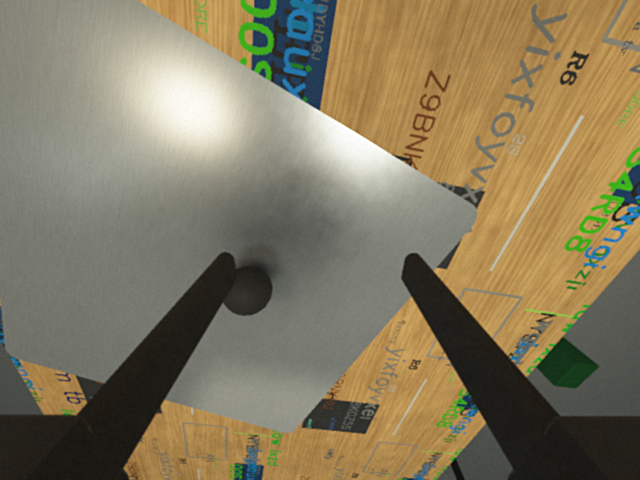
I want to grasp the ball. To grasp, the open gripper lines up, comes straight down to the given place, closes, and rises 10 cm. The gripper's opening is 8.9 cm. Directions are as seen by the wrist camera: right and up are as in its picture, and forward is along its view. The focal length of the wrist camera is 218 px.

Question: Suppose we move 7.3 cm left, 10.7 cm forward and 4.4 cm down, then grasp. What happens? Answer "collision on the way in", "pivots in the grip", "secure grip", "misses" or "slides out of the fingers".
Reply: secure grip

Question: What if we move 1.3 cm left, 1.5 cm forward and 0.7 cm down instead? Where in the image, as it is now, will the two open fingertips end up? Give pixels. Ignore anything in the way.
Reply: (224, 274) and (370, 275)

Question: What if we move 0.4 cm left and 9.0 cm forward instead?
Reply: (269, 254) and (362, 255)

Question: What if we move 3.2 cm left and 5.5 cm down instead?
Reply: (177, 368) and (342, 369)

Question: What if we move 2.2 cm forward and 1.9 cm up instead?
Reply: (249, 233) and (389, 233)

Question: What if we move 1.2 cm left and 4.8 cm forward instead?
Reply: (245, 258) and (362, 259)

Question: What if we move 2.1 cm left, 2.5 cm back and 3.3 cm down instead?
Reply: (164, 351) and (374, 351)

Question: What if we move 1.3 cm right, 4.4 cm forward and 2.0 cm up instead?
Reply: (276, 232) and (396, 233)

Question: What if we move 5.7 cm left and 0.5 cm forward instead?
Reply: (138, 265) and (296, 265)
